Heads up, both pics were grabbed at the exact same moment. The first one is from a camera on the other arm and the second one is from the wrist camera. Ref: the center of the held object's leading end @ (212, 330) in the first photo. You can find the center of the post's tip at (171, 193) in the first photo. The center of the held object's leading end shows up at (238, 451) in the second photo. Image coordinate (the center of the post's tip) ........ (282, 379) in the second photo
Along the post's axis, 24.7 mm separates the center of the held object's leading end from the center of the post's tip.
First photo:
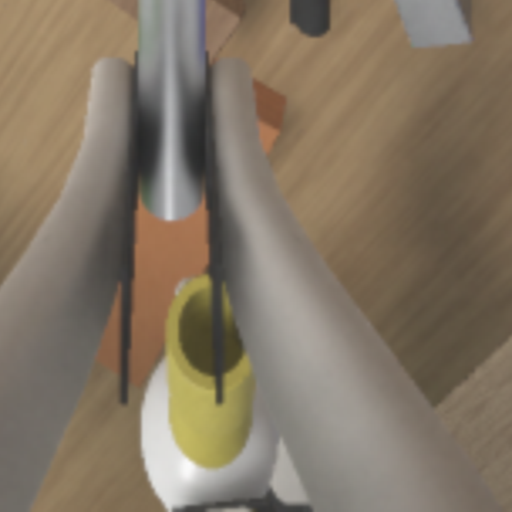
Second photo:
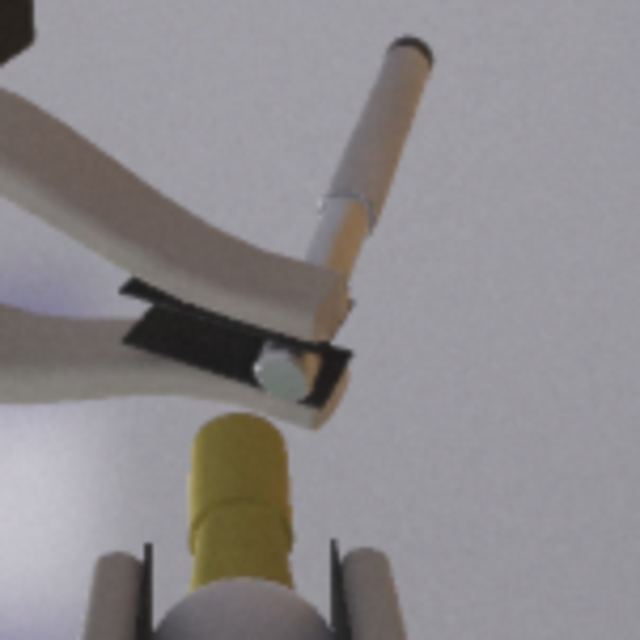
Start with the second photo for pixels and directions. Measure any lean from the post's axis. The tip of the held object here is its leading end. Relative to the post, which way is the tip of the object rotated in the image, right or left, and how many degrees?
Left, 17 degrees
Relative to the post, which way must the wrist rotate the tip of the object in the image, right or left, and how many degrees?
Right, 17 degrees
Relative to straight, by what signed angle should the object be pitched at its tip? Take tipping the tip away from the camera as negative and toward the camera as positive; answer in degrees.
+6°
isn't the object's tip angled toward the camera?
no
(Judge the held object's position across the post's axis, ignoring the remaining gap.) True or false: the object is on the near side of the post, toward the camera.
True
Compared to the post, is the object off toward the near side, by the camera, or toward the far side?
Toward the near side, 6.2 mm.
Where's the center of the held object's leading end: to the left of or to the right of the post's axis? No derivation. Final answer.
left
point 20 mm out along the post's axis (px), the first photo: (171, 303)
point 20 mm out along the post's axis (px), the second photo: (249, 463)
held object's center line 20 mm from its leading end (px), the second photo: (241, 560)
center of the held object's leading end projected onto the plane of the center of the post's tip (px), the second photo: (281, 347)
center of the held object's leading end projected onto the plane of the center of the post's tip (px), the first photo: (213, 194)
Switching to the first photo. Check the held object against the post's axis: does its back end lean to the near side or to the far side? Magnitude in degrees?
18° to the far side
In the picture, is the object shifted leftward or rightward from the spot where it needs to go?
It's shifted rightward.
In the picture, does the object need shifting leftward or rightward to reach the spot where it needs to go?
It needs shifting leftward.
